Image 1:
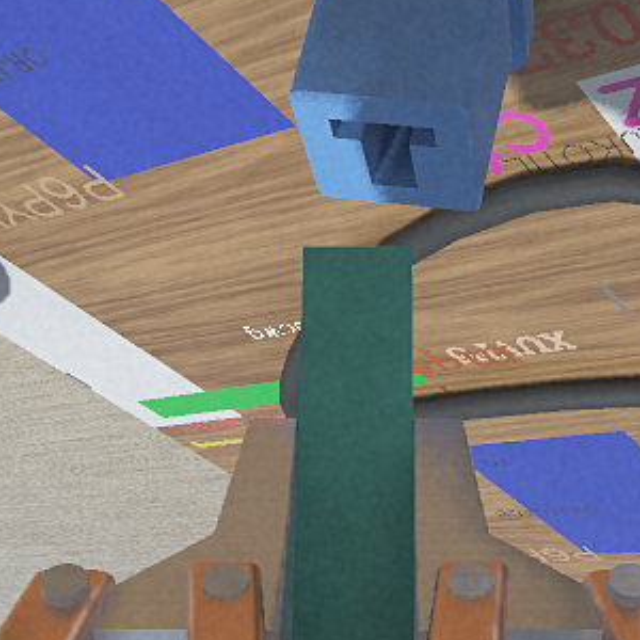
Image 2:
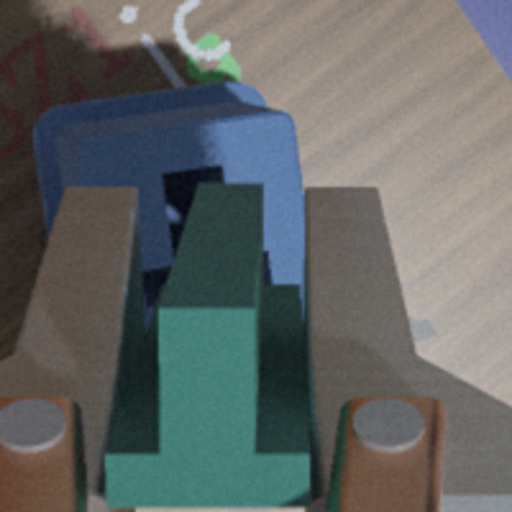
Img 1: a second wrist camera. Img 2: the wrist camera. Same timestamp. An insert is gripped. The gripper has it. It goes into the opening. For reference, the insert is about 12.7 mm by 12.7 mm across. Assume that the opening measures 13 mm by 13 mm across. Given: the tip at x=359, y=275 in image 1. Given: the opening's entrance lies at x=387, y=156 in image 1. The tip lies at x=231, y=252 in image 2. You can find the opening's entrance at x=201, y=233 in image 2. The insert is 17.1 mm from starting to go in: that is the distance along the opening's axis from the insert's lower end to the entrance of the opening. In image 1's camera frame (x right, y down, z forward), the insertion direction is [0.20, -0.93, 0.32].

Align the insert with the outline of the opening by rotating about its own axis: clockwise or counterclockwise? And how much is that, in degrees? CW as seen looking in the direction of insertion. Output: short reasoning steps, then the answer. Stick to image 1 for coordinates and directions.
Across its tip, its midline runs from x=306, y=275 to x=411, y=275
Matched to the opening, that would run from x=307, y=279 to x=411, y=272
So it's rolled about 7° clockwise
Answer: 7° counterclockwise

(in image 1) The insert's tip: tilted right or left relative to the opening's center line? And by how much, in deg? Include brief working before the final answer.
Tip at x=359, y=275
30 mm back along its center line: x=356, y=505
If it were straight, that would be at x=304, y=504
The difference has a component of 50.8 px right
At about 8.84 px/mm, that's 50.8 / 8.84 = 5.7 mm
Its back end leans asin(5.7 / 30) = 11° that way, so its tip points left
Answer: 11° left

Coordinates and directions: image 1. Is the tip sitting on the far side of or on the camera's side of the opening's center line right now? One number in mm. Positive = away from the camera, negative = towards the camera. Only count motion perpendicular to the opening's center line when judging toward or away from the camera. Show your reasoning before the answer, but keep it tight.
Tip at x=359, y=275, opening at x=387, y=156
Gap along the axis ≈ 17.1 mm
Pushed straight in, it lands at x=387, y=156
Its miss has a component of 0.4 px away from the camera
Scale that way ≈ 4.56 px/mm
Offset = 0.4 / 4.56 = 0.1 mm
Answer: 0.1
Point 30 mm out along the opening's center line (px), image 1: x=336, y=370
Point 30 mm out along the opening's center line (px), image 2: x=257, y=270
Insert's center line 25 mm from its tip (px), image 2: x=223, y=301
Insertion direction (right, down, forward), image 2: [-0.20, -0.16, 0.97]
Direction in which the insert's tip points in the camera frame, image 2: [0.00, -0.21, 0.98]
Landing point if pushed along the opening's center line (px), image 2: x=201, y=233
